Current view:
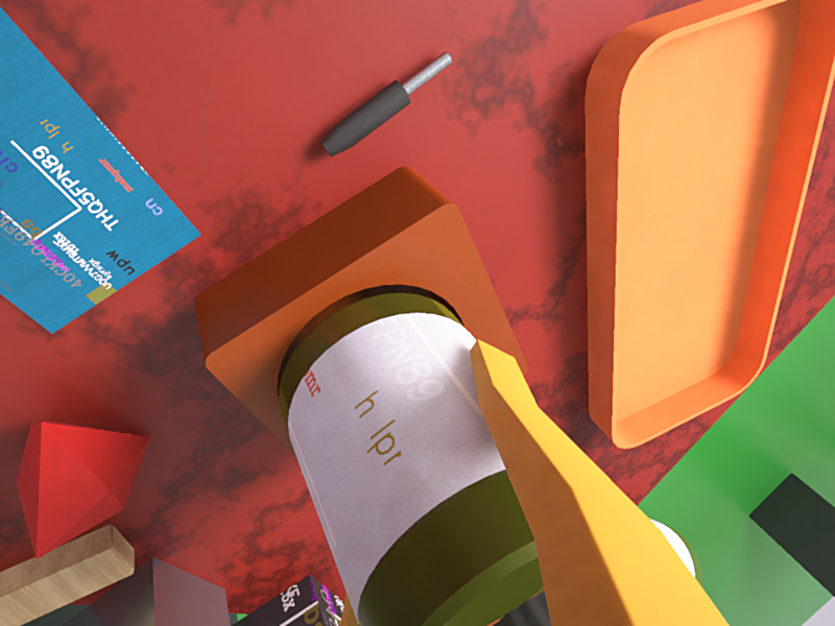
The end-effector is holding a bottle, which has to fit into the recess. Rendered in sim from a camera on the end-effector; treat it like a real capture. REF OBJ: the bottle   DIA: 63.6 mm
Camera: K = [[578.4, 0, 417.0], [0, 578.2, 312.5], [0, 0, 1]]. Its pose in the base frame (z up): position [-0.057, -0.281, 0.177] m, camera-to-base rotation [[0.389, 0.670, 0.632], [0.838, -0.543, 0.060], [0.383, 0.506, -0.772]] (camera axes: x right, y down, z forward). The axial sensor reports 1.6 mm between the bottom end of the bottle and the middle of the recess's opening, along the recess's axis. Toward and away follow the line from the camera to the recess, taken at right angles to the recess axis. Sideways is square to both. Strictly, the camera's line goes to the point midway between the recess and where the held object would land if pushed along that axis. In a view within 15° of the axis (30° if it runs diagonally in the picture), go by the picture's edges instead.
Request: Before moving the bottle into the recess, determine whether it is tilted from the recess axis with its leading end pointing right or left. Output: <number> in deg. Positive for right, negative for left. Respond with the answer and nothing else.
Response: -1
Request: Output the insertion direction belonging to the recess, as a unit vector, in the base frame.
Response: [0.00, 0.00, -1.00]
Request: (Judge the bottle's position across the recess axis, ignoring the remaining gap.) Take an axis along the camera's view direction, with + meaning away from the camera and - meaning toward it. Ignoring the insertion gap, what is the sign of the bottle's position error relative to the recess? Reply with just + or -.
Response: -
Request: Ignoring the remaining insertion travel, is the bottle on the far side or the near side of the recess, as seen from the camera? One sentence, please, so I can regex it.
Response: It is on the near side.
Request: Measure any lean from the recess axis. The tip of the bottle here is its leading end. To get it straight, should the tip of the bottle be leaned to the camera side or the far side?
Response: Lean it 2° to the far side.
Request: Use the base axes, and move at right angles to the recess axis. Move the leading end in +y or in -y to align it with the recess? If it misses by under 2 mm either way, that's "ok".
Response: ok
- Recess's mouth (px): (377, 372)
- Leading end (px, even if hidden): (375, 374)
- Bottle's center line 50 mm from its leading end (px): (445, 491)
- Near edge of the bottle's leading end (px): (339, 311)
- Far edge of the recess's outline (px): (410, 430)
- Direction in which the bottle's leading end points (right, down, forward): [-0.42, -0.53, 0.74]
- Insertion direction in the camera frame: [-0.38, -0.51, 0.77]
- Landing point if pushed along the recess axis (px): (373, 372)
